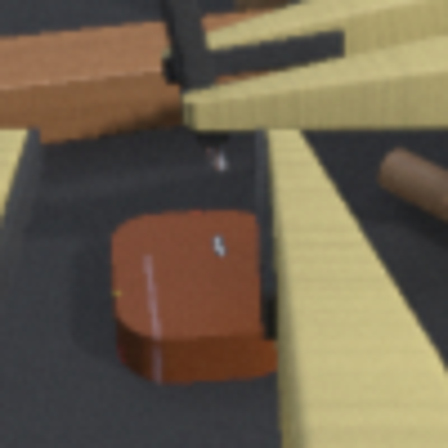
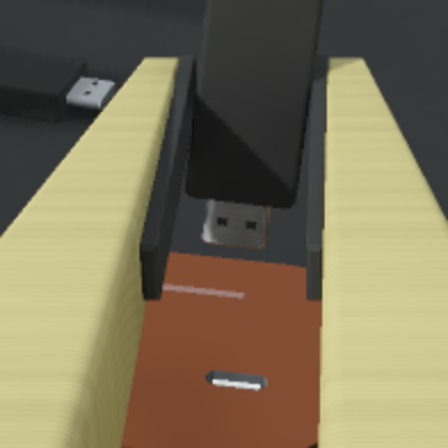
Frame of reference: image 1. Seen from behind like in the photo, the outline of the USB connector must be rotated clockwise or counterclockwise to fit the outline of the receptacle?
clockwise
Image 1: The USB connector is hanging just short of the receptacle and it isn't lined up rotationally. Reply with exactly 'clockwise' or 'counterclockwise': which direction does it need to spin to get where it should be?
clockwise
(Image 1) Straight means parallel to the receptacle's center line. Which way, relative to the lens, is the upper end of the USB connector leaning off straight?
Away from the lens
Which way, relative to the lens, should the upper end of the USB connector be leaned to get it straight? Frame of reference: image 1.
Toward the lens
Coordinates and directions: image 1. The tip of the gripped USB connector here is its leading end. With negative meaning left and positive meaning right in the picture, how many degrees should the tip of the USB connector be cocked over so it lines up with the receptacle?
-13°
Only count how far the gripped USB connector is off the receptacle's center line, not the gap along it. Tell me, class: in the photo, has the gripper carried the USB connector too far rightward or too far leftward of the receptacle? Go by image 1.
It has carried it too far leftward.
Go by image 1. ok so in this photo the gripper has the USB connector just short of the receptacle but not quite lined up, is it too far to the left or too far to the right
too far to the left
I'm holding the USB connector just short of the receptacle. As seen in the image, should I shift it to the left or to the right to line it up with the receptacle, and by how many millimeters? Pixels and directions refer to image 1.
To the right, 0.8 mm
